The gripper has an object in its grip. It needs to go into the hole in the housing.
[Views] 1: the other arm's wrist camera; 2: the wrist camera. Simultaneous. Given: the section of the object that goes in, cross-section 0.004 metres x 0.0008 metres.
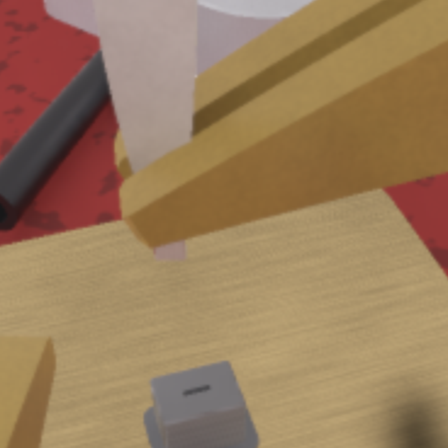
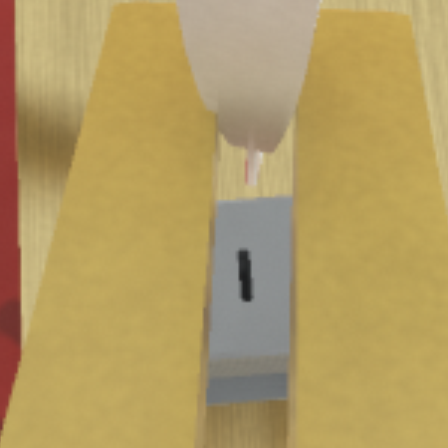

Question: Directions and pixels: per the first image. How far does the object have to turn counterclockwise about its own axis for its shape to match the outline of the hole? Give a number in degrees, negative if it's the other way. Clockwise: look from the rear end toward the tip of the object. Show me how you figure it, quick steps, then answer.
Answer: Across its tip, its midline runs from (154, 258) to (186, 258)
Matched to the hole, that would run from (155, 261) to (186, 255)
So it's rolled about 16° clockwise
So: 16

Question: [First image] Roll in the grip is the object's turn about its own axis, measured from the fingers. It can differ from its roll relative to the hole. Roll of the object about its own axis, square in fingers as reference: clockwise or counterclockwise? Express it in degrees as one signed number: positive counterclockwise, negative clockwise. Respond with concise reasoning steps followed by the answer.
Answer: Across its tip, its midline runs from (154, 258) to (186, 258)
Square in the fingers, that would run from (154, 260) to (186, 256)
So it's rolled about 10° clockwise
So: -10

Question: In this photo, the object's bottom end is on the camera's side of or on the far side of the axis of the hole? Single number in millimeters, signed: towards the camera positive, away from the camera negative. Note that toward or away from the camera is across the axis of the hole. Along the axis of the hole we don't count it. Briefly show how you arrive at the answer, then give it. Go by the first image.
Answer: The first image: tip at (170, 258), hole at (196, 390)
The second image: tip at (256, 157), hole at (245, 275)
Let g be the gap along the axis, d the offset away from the first image's camera, and s the offset to the right in the first image
s ≈ -1.9 mm
In the first image it looks 16.8 mm out along the axis: 0.62 g + 0.78 d + 0.01 s = 16.8
In the second image it looks 0.4 mm across the axis (right is positive): 1.0 d - 0.07 s = 0.4
Solving: g = 26.8 mm, d = 0.3 mm
So: -0.3

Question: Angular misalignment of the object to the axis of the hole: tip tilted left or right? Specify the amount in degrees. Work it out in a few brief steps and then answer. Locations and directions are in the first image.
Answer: Tip at (170, 258)
30 mm back along its center line: (151, 44)
If it were straight, that would be at (151, 44)
The difference has a component of 0.0 px left
At about 9.73 px/mm, that's 0.0 / 9.73 = 0.0 mm
Its rear end leans asin(0.0 / 30) = 0° that way
So: 0°
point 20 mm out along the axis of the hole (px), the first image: (188, 295)
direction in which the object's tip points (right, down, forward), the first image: [0.01, 0.69, 0.72]
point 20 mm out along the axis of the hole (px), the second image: (247, 211)
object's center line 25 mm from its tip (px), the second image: (263, 14)
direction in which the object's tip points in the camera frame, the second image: [0.01, 0.41, 0.91]
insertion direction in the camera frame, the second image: [0.01, 0.41, 0.91]
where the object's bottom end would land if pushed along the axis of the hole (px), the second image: (251, 252)
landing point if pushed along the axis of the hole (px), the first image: (184, 390)

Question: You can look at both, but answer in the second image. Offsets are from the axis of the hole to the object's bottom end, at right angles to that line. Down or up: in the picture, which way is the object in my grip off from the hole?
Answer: up

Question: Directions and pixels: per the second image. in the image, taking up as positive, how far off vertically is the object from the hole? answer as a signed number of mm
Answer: +1.9 mm
